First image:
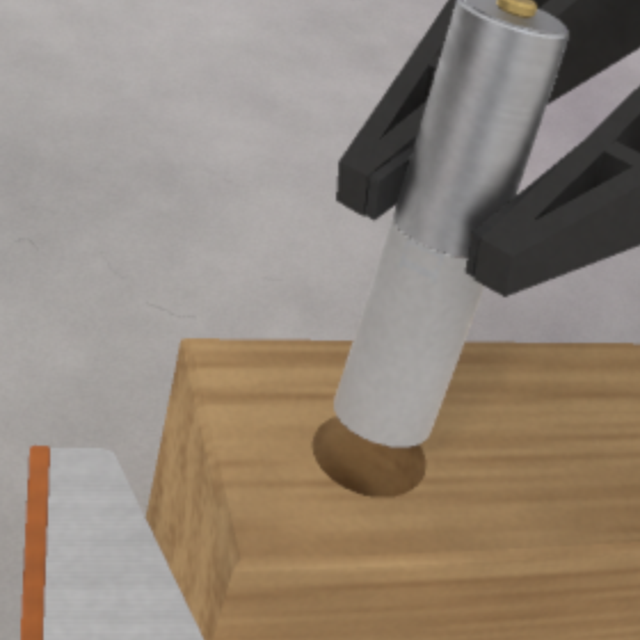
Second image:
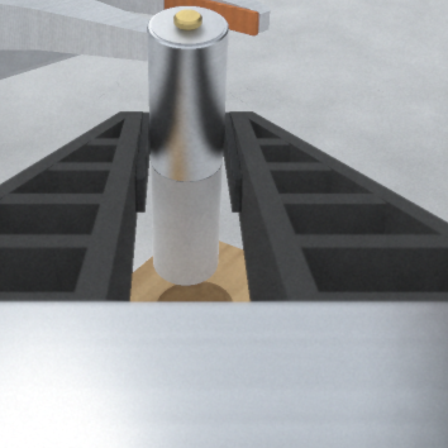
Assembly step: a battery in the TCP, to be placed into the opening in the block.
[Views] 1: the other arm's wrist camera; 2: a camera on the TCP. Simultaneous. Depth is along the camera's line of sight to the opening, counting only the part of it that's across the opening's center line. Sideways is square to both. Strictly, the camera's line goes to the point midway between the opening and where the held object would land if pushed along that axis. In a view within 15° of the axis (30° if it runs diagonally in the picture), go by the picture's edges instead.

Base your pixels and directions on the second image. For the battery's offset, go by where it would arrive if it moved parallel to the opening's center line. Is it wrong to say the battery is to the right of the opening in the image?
Yes

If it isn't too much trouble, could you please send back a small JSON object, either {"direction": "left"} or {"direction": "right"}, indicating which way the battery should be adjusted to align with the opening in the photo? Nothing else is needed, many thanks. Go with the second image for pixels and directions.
{"direction": "right"}

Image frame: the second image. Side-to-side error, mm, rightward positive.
-0.9 mm

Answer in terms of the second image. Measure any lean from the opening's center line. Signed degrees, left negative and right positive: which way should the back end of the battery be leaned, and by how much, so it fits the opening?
-3°

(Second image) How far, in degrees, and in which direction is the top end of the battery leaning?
3° to the right

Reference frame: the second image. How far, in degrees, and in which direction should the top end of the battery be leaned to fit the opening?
3° to the left

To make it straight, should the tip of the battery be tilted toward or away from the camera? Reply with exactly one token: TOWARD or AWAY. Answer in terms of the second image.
TOWARD

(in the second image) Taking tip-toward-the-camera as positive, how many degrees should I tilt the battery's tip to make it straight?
9 degrees

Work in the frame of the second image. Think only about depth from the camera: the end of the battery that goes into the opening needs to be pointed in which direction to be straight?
Toward the camera

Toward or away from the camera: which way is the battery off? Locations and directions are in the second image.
Away from the camera

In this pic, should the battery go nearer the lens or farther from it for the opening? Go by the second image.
Nearer

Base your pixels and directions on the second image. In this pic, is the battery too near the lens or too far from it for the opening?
Too far
